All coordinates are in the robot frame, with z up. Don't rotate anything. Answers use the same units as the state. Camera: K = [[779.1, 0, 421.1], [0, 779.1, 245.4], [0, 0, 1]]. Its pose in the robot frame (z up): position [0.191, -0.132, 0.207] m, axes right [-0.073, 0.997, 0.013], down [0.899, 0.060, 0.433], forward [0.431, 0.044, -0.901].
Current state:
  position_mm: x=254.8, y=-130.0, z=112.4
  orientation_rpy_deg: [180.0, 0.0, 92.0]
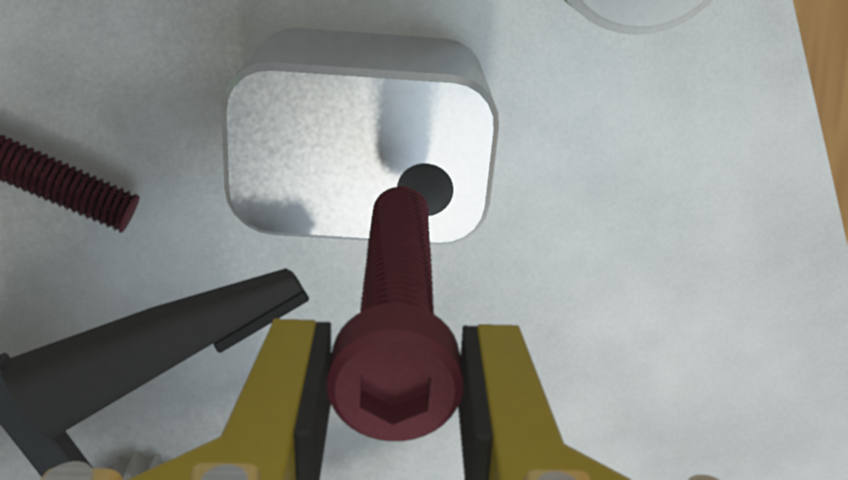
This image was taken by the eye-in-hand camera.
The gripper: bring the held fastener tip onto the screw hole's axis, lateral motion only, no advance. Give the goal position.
x=256.3, y=-124.4, z=112.4
